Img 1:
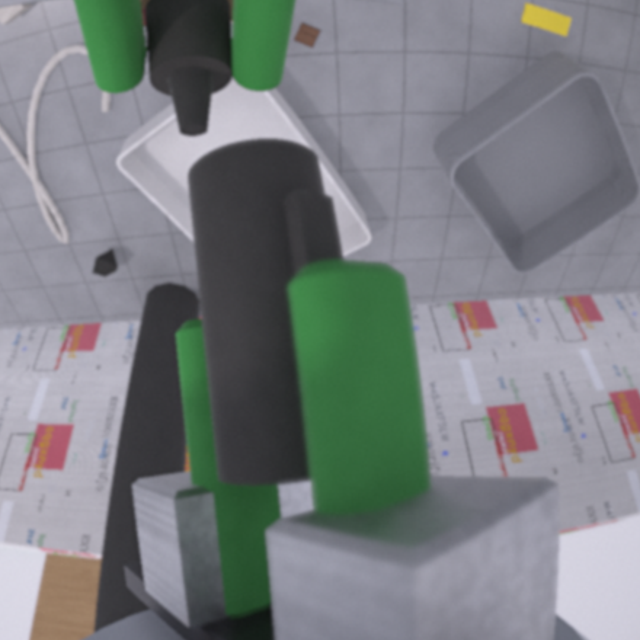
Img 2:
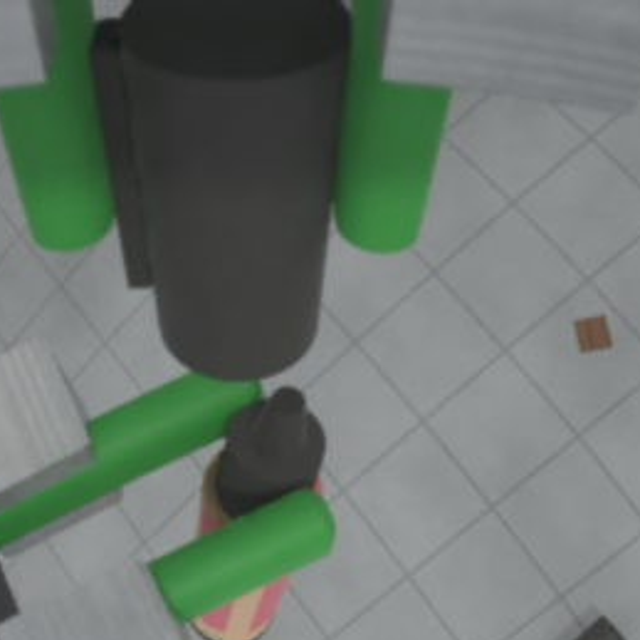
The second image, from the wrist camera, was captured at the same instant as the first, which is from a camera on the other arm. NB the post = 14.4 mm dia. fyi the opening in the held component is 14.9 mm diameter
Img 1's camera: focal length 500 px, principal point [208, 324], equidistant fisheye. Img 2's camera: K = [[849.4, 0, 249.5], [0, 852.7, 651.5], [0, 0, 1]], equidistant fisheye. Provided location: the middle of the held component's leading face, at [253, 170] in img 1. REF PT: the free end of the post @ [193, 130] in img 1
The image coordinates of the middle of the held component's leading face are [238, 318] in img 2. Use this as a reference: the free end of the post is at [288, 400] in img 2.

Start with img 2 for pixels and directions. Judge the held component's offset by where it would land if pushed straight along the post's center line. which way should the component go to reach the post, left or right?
right
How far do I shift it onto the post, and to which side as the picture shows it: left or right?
7.8 mm to the right
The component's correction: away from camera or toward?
Toward the camera.
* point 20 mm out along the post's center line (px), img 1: [200, 260]
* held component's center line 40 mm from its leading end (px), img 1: [290, 469]
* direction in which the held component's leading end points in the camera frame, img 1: [-0.10, -0.98, 0.15]
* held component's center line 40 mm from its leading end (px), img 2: [235, 20]
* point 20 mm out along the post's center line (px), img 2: [319, 296]
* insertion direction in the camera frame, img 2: [-0.11, 0.27, 0.96]
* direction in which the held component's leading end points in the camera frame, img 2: [0.00, 0.27, 0.96]
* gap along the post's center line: 8.3 mm
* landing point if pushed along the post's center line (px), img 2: [231, 359]
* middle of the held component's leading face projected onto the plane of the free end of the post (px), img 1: [248, 117]
